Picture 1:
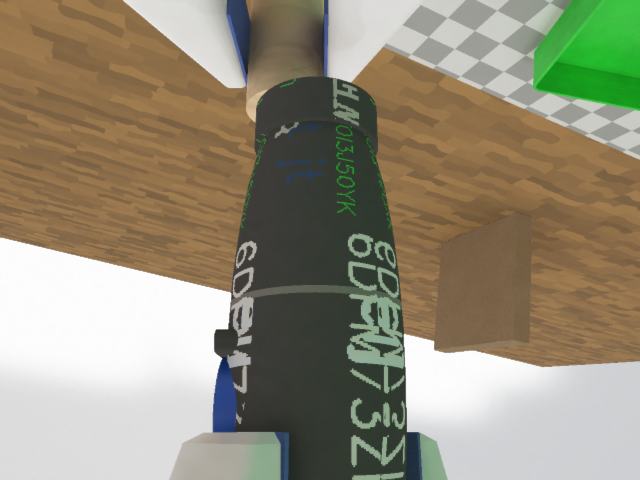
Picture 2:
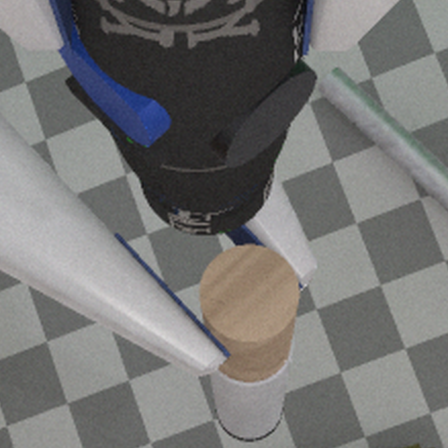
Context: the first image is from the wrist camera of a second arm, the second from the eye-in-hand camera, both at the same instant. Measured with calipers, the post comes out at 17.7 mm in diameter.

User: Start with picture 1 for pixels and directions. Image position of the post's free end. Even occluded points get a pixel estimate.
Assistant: [285, 110]

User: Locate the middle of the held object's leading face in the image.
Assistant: [316, 112]

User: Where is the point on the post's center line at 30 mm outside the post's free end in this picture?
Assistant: [282, 235]

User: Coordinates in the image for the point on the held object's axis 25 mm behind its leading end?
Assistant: [316, 236]

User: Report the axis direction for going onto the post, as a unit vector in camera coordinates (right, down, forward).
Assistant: [0.00, -0.94, 0.33]

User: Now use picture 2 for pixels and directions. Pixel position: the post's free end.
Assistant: [249, 292]

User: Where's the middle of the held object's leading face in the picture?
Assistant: [206, 172]

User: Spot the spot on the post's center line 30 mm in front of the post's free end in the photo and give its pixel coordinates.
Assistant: [249, 242]

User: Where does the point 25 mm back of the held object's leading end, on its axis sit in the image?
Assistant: [200, 111]

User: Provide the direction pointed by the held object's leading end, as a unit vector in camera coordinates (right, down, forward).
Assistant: [0.02, 0.21, 0.98]

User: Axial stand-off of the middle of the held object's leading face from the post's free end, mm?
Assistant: 11.8 mm

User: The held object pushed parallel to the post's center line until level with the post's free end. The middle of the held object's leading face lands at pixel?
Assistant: [209, 195]

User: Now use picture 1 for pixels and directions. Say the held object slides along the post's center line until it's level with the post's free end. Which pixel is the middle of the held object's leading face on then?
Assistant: [316, 60]

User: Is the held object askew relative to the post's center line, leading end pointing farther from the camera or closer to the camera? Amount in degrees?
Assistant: 0°

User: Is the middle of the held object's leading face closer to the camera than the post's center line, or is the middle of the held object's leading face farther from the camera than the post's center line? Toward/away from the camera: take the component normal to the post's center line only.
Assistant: Closer

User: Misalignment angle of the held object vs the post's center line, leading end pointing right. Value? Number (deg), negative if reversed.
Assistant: 0

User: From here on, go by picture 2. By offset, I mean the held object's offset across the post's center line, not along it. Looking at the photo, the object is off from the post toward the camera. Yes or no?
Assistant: No
